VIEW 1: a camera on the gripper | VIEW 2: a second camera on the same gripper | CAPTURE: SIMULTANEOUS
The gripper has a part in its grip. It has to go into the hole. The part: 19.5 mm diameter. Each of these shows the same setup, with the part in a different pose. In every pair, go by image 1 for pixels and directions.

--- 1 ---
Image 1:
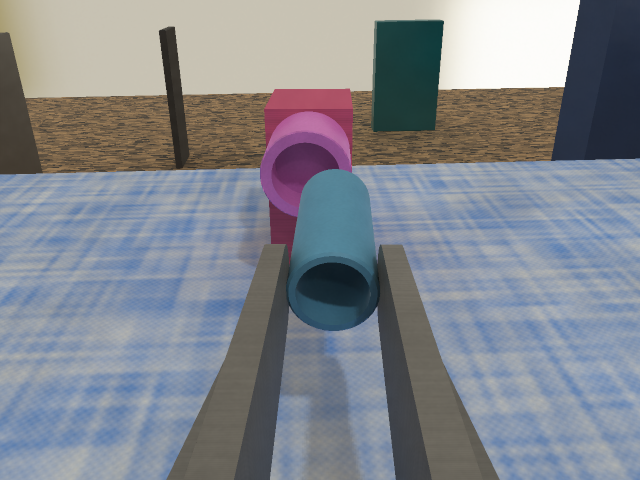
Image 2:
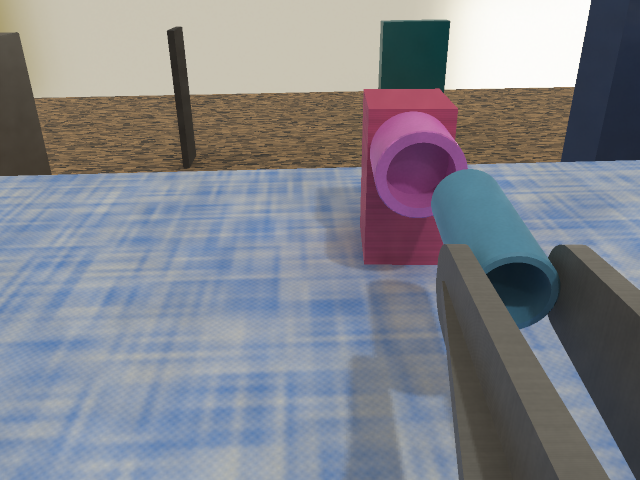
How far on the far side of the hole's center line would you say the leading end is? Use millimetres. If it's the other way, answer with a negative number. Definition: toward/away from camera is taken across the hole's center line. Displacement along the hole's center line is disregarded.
-1.0
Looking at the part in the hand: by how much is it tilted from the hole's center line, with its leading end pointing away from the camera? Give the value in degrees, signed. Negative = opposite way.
-2
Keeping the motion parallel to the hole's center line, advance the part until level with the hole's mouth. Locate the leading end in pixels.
(334, 175)
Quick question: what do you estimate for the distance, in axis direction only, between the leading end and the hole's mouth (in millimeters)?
22.3 mm

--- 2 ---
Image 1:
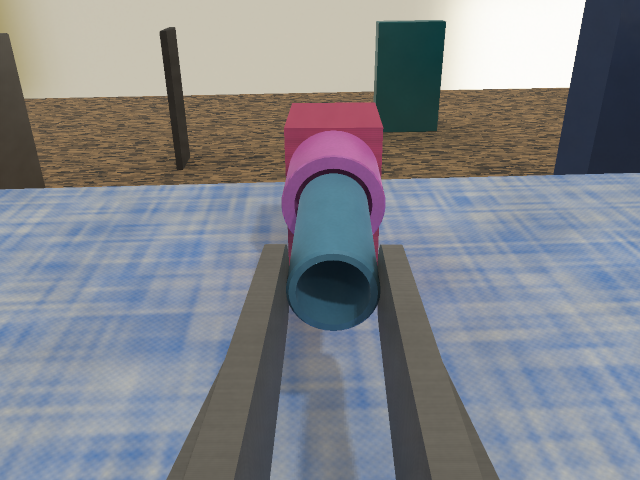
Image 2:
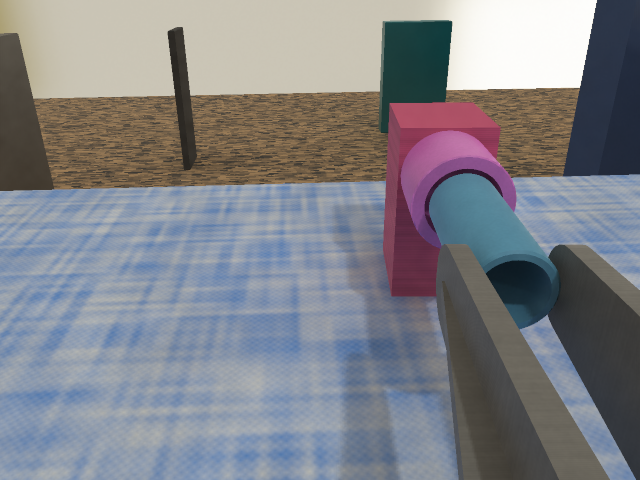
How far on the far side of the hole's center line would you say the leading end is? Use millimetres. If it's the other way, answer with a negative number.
0.0
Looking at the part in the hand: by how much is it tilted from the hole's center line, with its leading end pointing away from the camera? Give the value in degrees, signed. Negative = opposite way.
0
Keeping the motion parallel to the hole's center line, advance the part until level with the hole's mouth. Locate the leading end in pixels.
(333, 205)
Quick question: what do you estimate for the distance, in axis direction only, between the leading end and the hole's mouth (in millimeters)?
0.1 mm

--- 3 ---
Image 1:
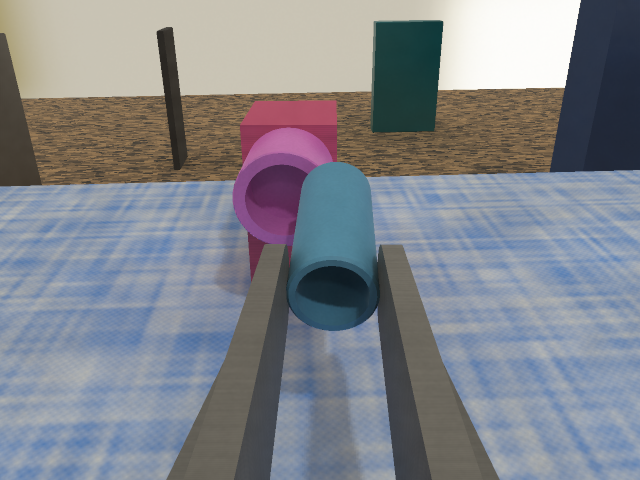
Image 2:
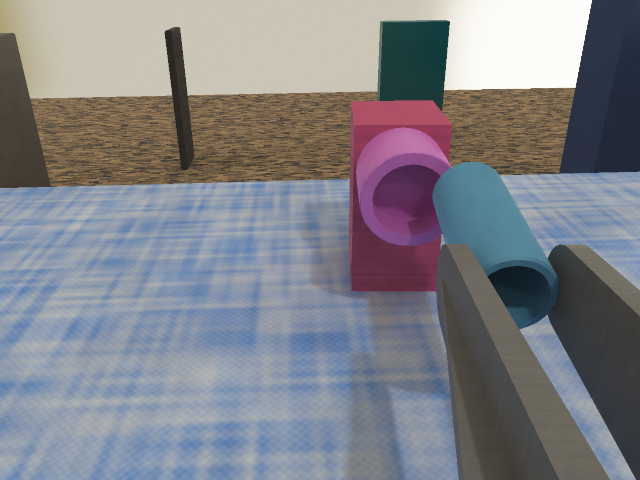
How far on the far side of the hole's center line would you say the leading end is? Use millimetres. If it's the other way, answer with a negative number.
-5.4
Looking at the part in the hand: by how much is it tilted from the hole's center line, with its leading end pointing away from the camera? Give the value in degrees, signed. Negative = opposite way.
-6
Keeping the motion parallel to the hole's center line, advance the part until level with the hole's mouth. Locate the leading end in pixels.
(335, 189)
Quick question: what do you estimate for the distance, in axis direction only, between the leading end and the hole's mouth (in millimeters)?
3.5 mm

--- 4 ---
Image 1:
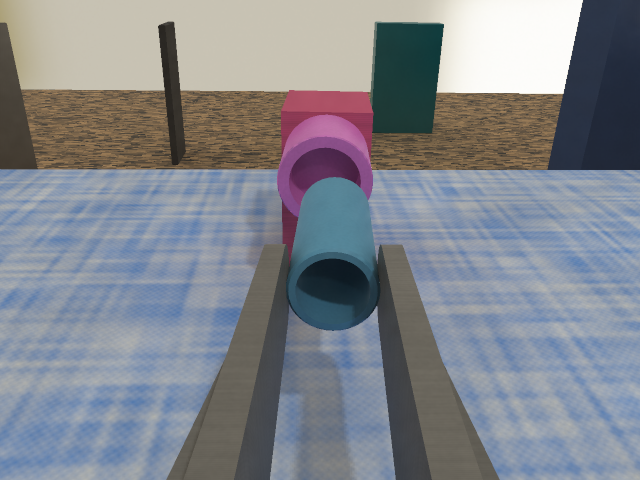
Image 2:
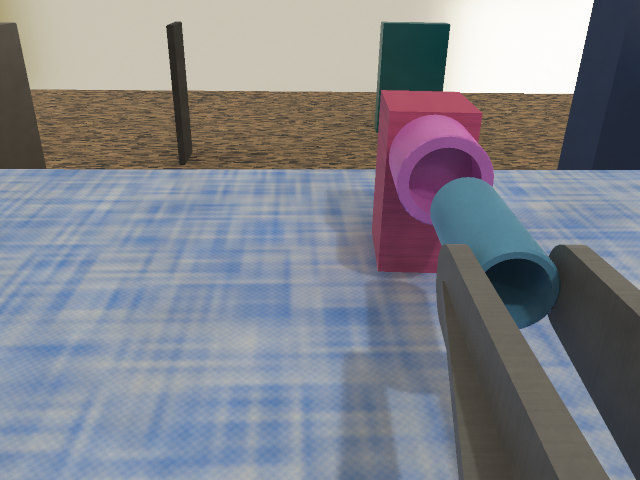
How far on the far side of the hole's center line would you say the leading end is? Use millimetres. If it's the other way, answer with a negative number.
2.8
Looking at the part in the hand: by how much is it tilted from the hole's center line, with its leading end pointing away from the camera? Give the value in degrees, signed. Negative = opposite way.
2
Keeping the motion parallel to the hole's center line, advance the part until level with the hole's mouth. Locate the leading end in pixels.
(334, 191)
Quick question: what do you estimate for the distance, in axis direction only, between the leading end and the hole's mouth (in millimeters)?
15.0 mm

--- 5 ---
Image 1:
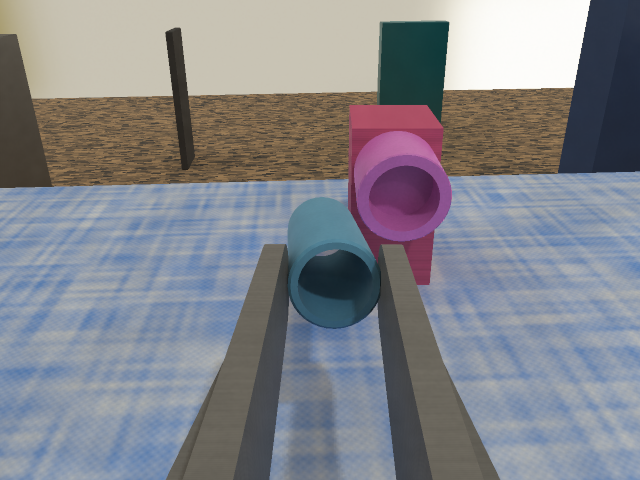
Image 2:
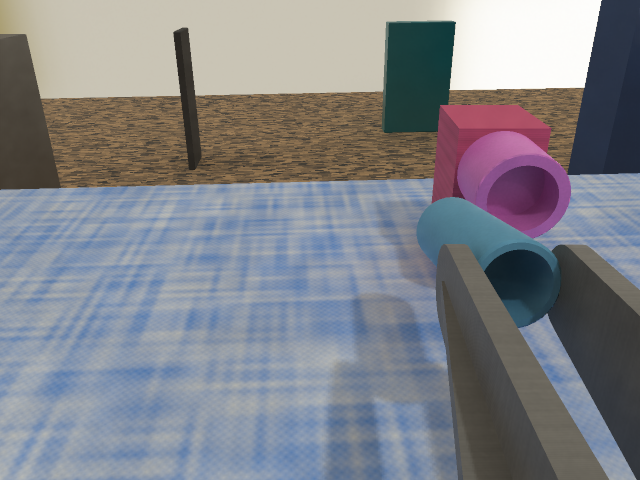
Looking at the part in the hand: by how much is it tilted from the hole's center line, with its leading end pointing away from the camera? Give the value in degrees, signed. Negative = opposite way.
10
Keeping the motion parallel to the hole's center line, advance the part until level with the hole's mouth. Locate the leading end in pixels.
(322, 207)
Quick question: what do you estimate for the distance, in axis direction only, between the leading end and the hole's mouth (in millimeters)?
16.9 mm
